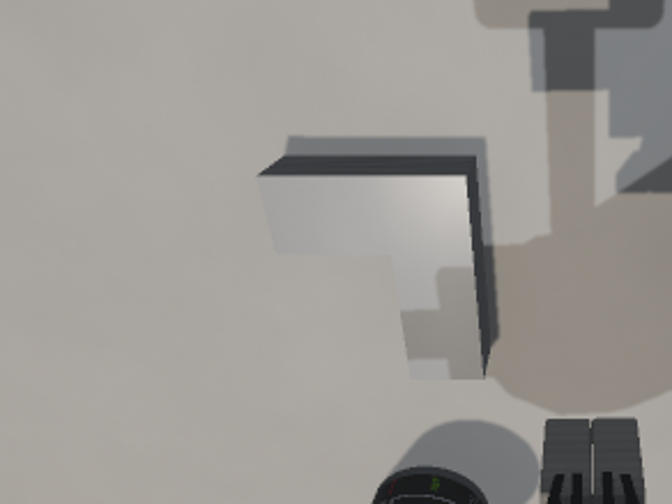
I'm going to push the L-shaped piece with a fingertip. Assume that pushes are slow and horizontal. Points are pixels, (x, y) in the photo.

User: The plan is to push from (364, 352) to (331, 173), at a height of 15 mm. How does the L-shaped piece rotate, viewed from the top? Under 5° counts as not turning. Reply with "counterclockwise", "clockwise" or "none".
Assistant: clockwise
